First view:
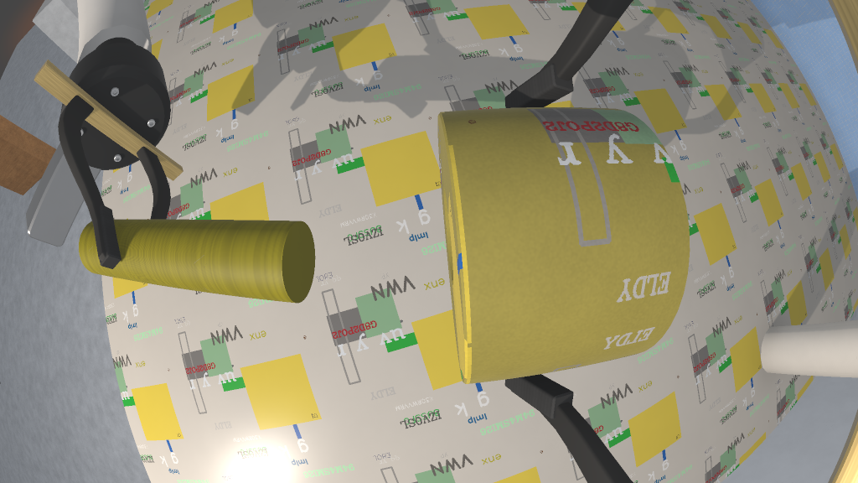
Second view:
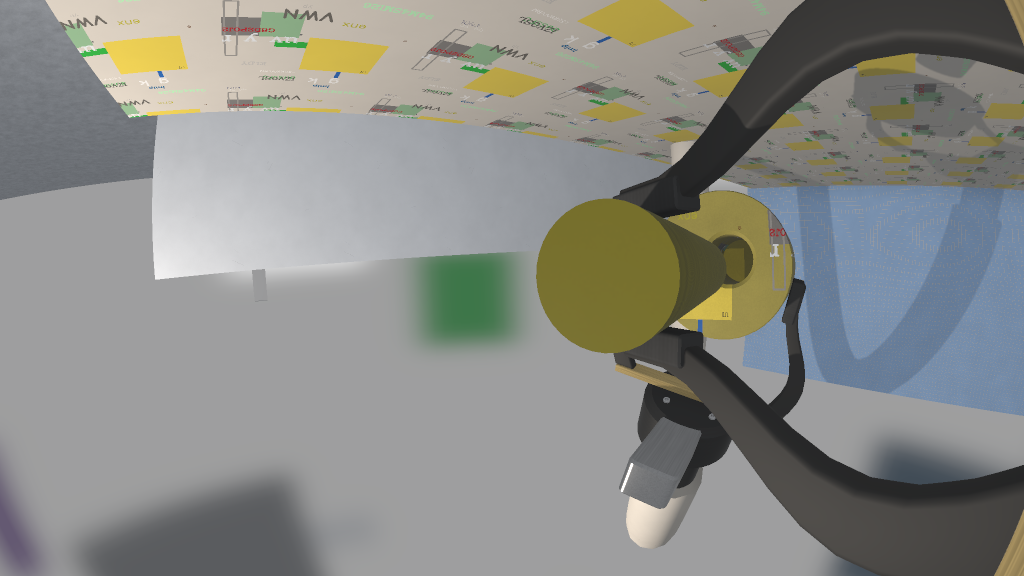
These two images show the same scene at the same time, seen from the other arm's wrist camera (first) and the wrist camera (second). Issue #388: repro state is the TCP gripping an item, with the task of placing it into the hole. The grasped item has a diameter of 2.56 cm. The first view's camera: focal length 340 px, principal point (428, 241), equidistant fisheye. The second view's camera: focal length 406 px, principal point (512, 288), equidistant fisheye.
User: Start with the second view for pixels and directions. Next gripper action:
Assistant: Tilt the item's rear end 7 degrees to the left, pivoting on its tip. Shift the item 5.1 mm to the right and 5.0 mm toward the top of the picture. Then push it straight in.

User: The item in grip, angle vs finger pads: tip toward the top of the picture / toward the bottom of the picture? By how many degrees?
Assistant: 1 degree up
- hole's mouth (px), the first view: (448, 235)
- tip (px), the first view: (300, 262)
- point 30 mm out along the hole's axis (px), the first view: (354, 244)
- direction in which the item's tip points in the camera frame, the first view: [1.00, 0.03, -0.05]
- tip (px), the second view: (697, 268)
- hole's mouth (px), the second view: (728, 259)
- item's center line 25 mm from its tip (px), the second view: (688, 269)
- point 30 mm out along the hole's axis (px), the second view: (717, 258)
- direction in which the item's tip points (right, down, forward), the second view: [0.56, -0.05, 0.83]
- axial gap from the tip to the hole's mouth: 46.5 mm
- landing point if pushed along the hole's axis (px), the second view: (719, 268)
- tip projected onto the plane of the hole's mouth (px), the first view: (450, 248)
